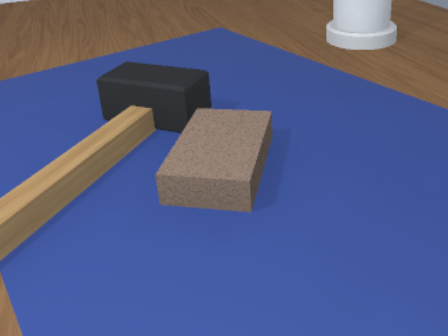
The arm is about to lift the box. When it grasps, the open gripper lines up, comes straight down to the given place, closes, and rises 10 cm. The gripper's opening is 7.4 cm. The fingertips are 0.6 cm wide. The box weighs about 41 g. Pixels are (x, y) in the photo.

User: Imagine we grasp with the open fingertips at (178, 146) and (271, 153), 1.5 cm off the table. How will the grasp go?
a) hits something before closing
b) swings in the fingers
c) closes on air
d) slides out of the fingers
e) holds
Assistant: e
